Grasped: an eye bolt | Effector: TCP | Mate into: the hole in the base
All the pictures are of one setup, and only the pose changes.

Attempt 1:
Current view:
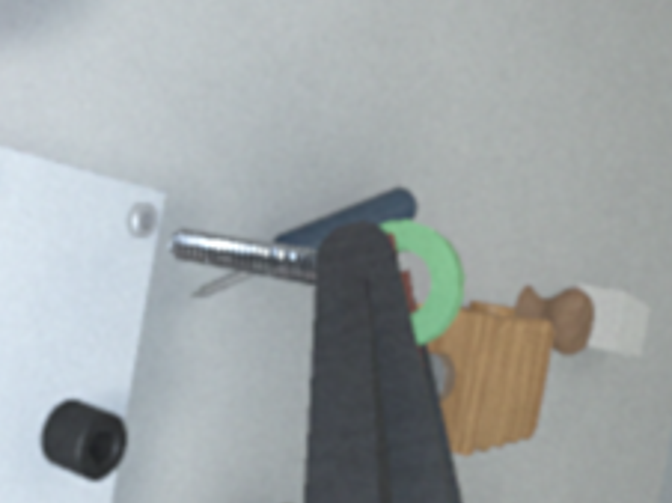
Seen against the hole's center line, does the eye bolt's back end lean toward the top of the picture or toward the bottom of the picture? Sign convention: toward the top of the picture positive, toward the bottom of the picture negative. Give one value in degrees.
0
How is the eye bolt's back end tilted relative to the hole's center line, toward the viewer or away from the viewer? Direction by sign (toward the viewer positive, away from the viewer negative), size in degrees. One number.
-1
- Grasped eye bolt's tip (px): (177, 243)
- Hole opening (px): (104, 447)
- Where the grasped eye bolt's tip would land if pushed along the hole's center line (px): (173, 242)
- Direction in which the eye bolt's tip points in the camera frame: [-0.83, -0.16, 0.54]
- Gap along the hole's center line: 0.8 mm

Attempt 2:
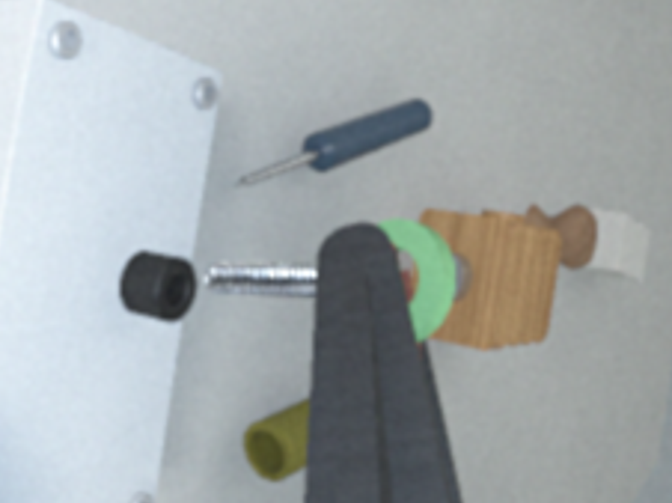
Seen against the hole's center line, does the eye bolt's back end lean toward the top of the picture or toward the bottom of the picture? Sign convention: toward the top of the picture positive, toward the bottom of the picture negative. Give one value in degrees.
+6
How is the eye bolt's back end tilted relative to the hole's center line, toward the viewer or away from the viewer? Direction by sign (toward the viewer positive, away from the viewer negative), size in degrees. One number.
+17
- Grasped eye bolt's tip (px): (216, 278)
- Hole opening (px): (178, 290)
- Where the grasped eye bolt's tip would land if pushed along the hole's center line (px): (187, 272)
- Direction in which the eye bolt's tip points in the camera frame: [-0.66, -0.02, 0.75]
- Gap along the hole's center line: 5.9 mm

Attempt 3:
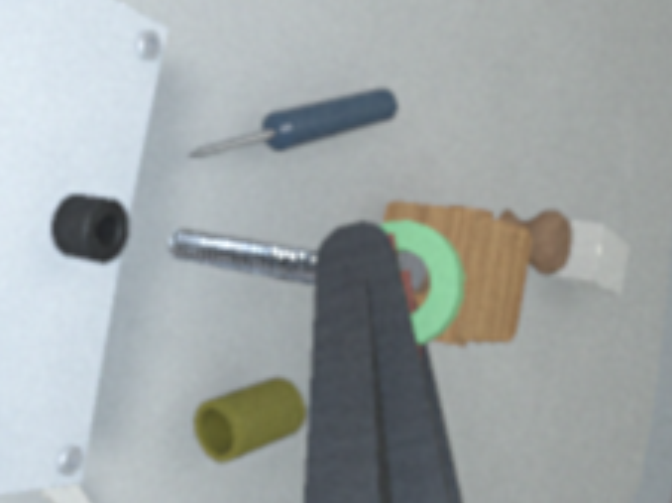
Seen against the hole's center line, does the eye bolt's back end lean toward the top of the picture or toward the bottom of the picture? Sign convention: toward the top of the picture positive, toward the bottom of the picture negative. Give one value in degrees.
0
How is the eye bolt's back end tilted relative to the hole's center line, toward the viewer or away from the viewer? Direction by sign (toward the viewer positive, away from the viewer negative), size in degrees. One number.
0
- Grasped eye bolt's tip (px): (177, 243)
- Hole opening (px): (109, 231)
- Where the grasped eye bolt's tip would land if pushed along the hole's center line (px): (109, 231)
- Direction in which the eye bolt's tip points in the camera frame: [-0.83, -0.16, 0.54]
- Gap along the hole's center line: 14.5 mm

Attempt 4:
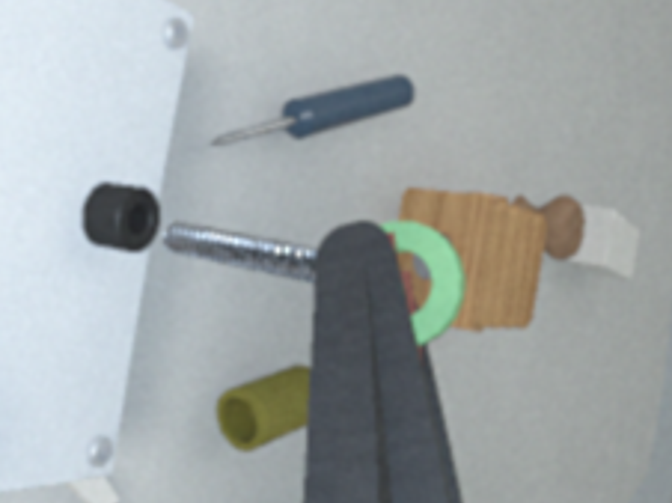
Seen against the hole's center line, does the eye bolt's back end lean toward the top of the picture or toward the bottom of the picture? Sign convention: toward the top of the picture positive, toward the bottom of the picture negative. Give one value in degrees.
-2
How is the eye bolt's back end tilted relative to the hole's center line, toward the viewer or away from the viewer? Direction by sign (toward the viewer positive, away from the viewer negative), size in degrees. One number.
-3
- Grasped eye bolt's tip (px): (171, 236)
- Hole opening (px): (140, 220)
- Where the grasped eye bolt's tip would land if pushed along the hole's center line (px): (122, 227)
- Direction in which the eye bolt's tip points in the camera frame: [-0.85, -0.19, 0.49]
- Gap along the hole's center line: 10.2 mm

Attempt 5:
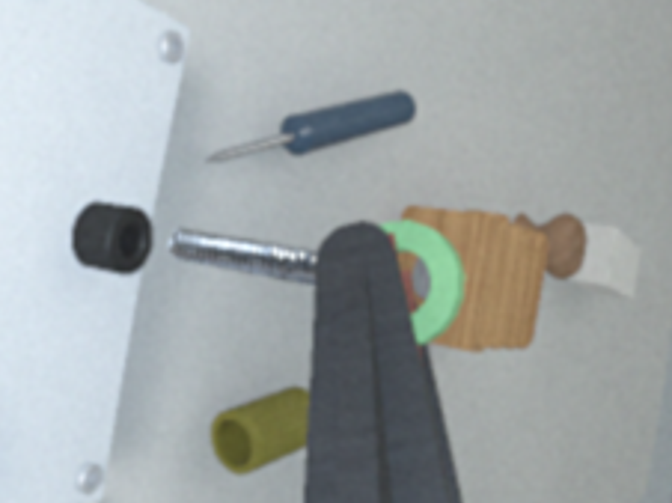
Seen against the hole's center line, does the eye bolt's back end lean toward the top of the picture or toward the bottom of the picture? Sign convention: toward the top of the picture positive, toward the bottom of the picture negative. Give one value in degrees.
0
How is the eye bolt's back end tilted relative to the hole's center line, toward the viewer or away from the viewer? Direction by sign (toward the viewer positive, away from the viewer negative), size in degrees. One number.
0
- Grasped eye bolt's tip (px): (177, 243)
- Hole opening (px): (132, 241)
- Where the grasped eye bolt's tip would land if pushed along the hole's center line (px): (140, 236)
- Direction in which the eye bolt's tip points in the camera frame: [-0.83, -0.16, 0.54]
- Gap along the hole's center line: 7.6 mm

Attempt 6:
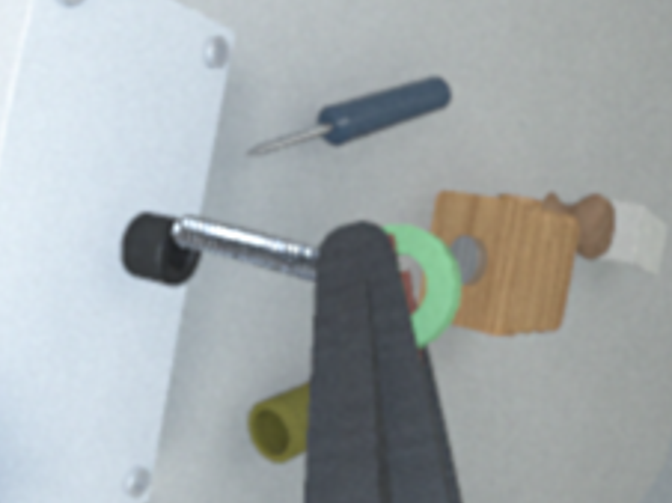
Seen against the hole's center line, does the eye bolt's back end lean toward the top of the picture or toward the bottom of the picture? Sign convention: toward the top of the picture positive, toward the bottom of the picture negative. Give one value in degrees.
-3
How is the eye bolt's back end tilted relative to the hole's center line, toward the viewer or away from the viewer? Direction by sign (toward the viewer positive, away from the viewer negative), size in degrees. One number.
+1
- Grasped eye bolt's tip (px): (184, 229)
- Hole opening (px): (182, 253)
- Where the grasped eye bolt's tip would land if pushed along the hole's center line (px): (178, 227)
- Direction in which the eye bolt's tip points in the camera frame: [-0.79, -0.24, 0.56]
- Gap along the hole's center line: 1.1 mm
